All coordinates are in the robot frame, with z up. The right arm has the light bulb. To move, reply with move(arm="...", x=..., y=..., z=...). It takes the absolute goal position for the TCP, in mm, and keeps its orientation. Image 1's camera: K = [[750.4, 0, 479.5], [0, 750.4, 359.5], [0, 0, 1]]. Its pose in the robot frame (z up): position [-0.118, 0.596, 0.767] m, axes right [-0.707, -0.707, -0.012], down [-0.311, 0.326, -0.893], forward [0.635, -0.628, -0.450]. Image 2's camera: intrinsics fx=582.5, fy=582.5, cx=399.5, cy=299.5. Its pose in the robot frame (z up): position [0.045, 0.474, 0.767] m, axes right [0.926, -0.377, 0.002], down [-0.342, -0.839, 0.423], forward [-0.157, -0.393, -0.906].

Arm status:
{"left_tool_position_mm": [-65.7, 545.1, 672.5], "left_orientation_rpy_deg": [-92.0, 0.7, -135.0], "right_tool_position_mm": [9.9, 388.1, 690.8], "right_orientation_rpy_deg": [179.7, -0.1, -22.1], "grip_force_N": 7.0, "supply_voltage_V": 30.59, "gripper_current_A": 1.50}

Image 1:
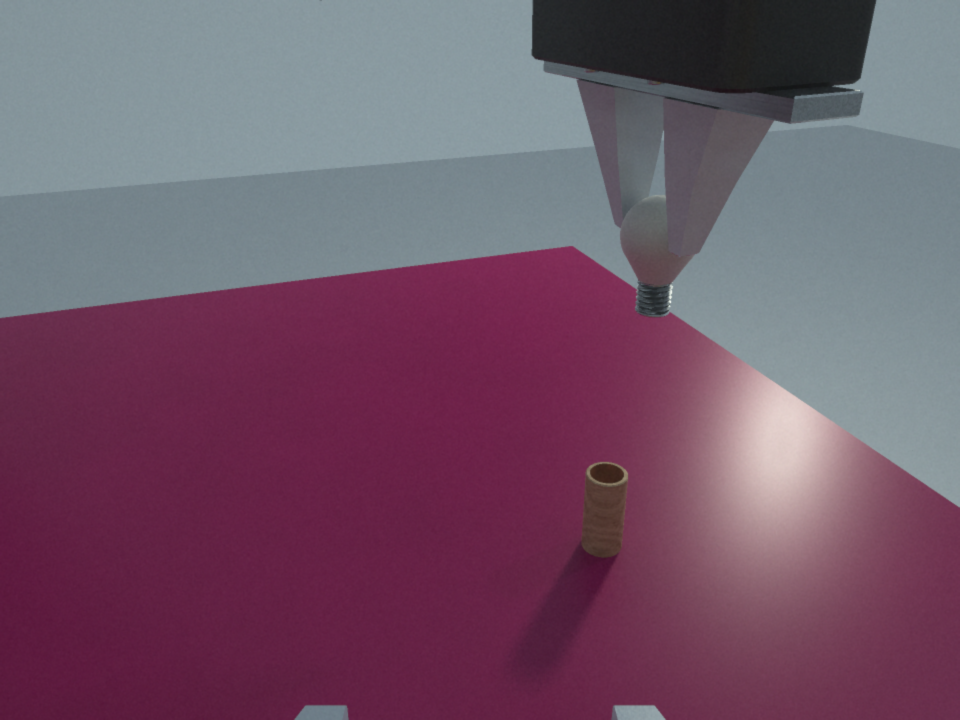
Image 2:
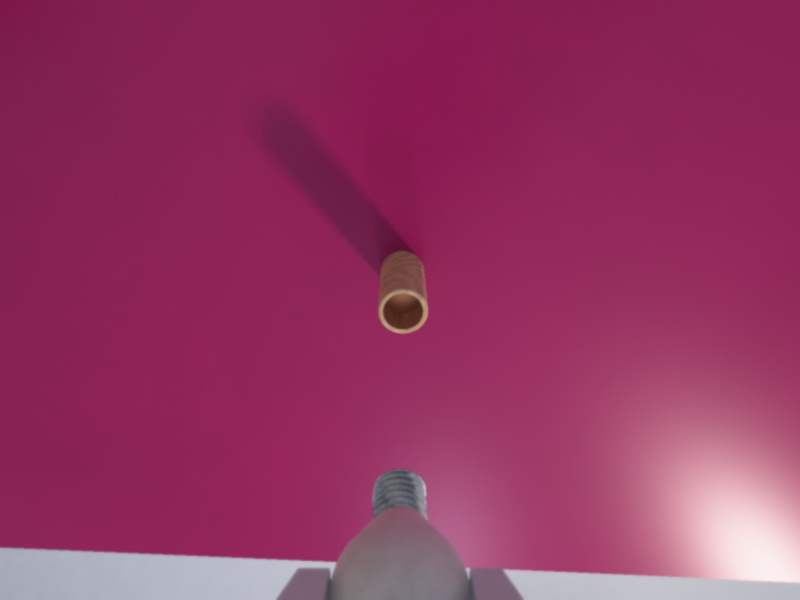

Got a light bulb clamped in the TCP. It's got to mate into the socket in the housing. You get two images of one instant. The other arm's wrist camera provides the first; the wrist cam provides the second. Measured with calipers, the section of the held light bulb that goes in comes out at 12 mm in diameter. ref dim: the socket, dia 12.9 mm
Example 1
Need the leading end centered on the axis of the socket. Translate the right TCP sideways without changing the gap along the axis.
move(arm="right", x=15.8, y=399.1, z=690.8)

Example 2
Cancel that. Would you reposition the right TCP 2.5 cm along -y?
move(arm="right", x=9.9, y=363.1, z=690.8)
